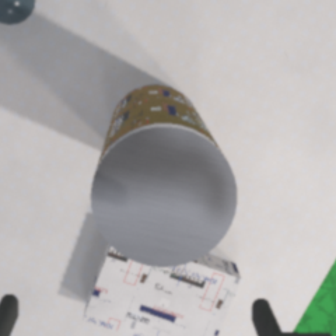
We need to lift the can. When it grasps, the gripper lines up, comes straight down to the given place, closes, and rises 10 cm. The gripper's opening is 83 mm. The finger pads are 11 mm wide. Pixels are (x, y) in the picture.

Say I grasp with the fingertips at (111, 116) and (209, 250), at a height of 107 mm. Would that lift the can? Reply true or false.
true
